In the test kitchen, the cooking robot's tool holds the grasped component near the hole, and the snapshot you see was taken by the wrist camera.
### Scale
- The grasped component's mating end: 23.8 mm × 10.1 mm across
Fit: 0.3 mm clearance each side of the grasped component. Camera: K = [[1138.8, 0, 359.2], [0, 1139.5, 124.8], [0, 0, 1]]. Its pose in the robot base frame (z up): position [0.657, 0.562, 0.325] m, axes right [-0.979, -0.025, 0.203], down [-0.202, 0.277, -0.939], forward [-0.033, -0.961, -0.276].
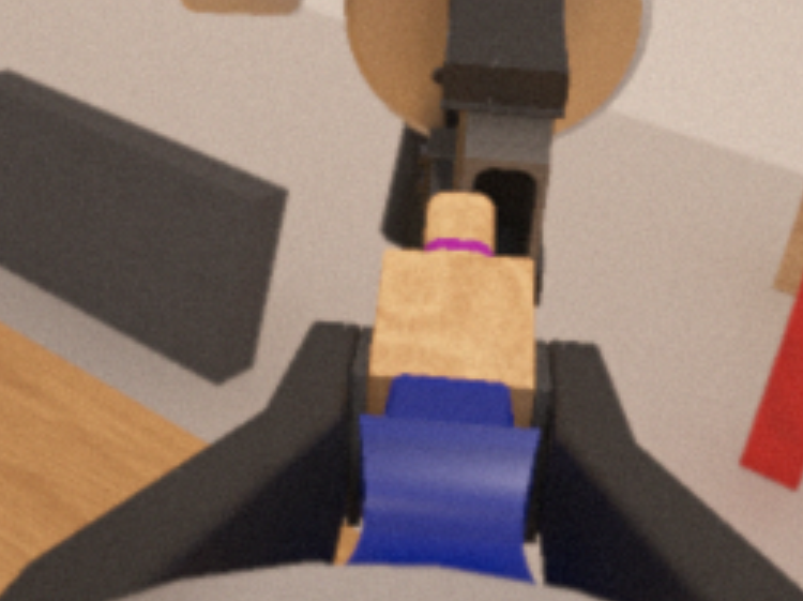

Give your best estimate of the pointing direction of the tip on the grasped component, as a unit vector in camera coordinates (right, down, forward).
[0.11, -0.64, 0.76]
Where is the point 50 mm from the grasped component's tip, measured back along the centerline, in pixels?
x=441, y=526
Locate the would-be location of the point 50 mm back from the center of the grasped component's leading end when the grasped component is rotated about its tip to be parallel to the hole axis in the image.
x=442, y=492
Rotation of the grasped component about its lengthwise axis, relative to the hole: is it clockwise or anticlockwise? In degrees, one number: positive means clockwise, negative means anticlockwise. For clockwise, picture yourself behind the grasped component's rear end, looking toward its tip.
-1
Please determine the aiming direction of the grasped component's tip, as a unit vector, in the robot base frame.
[0.00, -0.91, 0.41]
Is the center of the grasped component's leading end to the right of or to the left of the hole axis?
Left
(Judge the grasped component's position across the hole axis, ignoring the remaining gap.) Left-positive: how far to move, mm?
-7 mm
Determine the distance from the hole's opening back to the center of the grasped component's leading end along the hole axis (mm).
20 mm
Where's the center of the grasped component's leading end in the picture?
x=458, y=244
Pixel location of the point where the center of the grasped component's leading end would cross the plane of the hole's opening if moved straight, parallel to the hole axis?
x=463, y=173
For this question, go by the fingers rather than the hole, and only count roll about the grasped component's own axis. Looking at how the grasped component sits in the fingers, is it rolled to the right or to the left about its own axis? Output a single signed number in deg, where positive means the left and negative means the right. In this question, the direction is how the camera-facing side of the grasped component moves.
0
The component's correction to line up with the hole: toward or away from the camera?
Away
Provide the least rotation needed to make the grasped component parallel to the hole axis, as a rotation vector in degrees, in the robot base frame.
[8, -1, -2]
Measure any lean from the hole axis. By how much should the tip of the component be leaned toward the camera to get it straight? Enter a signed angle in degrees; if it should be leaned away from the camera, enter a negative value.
-8°
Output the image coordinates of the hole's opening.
x=500, y=226
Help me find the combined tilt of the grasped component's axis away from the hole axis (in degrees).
8°
